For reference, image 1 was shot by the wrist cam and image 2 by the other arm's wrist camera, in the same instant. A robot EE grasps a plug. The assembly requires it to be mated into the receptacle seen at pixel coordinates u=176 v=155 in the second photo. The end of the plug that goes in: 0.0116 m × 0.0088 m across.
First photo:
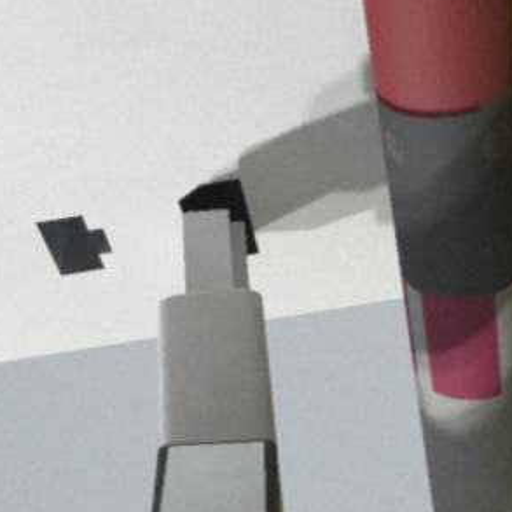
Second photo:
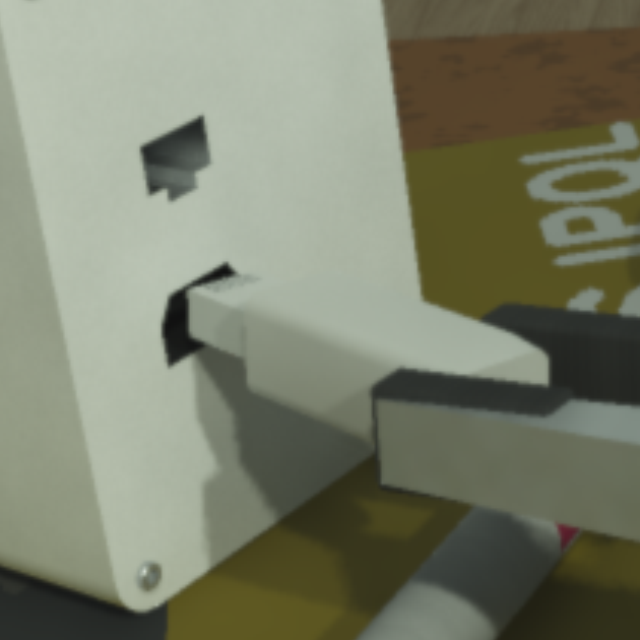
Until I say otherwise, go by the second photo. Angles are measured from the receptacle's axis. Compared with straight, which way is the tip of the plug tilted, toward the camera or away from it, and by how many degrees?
Away from the camera, 8°

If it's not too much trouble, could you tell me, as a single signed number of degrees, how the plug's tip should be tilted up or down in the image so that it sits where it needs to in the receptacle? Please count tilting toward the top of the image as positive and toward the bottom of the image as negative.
-5°

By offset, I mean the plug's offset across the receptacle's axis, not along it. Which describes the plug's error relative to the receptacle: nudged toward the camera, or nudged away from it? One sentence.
It's nudged away from the camera.

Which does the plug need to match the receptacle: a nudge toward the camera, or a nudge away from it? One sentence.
It needs a nudge toward the camera.

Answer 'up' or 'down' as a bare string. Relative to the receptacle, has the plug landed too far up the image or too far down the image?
down

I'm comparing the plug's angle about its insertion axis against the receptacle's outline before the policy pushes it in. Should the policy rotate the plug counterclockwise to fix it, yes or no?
Yes.
